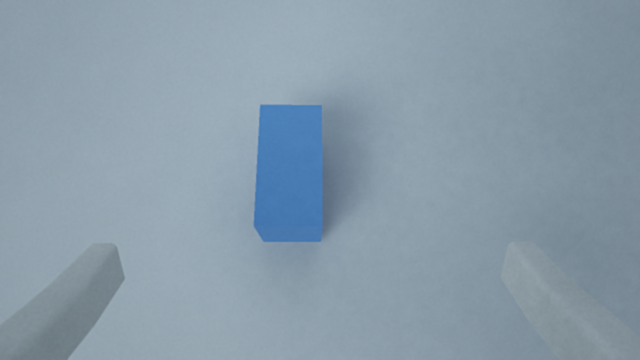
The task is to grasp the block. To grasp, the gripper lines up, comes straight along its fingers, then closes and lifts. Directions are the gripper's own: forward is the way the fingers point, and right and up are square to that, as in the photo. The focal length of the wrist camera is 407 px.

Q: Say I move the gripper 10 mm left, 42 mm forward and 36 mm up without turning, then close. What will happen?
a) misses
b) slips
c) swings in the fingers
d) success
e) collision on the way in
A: a

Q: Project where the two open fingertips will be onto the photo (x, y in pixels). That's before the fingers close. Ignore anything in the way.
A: (122, 93) and (442, 94)
